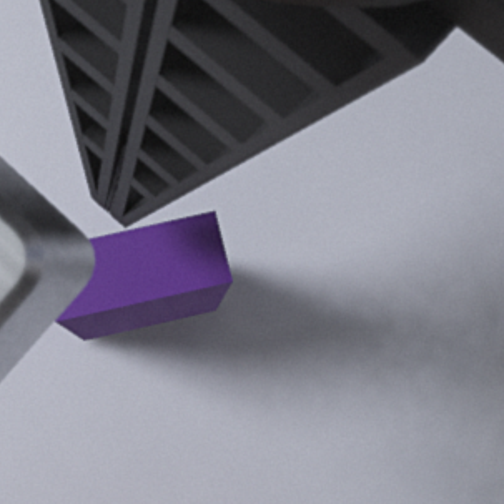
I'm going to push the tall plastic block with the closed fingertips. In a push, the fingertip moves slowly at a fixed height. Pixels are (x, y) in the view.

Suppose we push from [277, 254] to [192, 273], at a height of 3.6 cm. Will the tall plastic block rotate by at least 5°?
No
